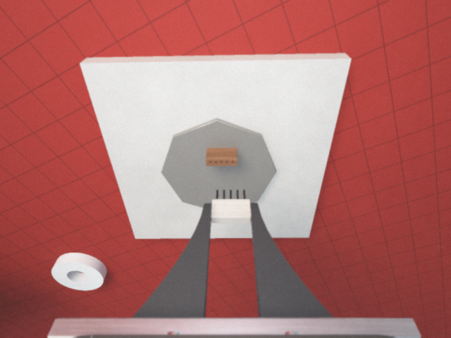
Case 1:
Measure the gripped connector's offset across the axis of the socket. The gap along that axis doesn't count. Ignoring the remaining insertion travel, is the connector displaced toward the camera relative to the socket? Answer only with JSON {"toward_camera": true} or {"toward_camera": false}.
{"toward_camera": true}

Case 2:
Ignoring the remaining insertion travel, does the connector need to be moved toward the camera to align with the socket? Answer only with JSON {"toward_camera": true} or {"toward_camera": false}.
{"toward_camera": false}

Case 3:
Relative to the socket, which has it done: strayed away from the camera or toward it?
toward

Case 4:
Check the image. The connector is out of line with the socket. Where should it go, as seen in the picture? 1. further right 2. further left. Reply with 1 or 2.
2
